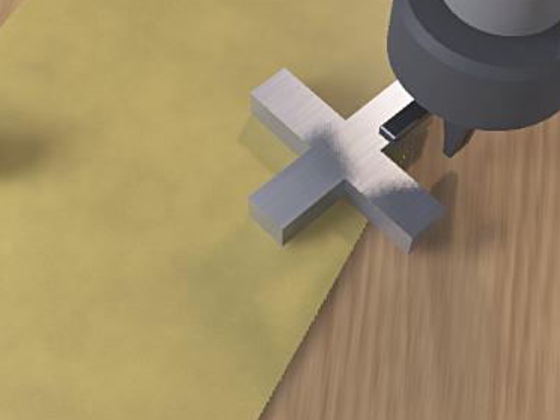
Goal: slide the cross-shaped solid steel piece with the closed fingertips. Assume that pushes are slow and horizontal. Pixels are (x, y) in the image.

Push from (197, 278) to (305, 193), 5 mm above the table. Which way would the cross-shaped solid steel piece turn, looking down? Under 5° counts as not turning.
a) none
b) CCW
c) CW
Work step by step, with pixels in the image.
In the image, it goes mostly right.
The center of mass is at (344, 158). Projected to the push's height, it's at (343, 162).
The push's line passes through the center of mass.
Pushing right, through the center of mass, slides it with almost no turn.
Answer: a
